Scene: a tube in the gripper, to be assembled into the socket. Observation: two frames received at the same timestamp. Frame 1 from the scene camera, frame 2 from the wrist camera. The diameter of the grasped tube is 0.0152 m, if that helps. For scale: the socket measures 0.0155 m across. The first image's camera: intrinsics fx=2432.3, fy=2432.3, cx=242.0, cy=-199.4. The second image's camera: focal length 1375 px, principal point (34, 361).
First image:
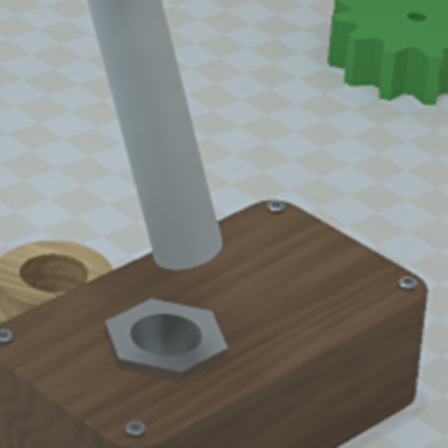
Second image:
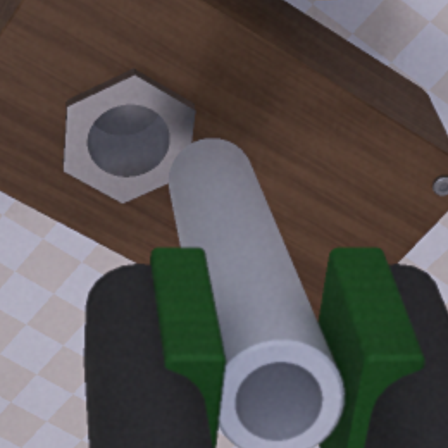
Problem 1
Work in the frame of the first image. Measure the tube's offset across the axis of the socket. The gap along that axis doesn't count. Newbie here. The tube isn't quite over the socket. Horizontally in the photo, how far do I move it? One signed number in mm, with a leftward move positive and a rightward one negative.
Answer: +3.4 mm

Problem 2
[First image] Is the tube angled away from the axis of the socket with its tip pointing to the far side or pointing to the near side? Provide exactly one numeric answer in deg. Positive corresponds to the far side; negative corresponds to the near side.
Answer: -1

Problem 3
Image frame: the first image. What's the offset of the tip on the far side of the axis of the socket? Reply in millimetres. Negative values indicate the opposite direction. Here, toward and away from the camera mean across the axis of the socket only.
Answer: 13.6

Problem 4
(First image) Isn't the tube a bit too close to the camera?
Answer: No

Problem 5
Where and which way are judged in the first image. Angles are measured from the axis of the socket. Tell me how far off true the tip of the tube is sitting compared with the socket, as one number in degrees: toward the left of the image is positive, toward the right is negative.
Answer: -16°
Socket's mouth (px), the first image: (166, 334)
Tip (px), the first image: (188, 249)
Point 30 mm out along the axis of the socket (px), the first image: (174, 213)
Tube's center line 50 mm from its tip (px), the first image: (136, 47)
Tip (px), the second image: (210, 179)
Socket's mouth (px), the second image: (128, 141)
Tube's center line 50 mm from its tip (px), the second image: (238, 271)
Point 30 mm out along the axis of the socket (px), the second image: (139, 230)
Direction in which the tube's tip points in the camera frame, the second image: [0.04, -0.39, 0.92]
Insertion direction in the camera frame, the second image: [-0.01, -0.63, 0.78]
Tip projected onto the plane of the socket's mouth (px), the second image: (203, 143)
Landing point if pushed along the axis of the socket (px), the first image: (184, 299)

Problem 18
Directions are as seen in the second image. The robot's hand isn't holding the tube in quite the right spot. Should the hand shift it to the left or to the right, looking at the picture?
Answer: It should shift it to the left.
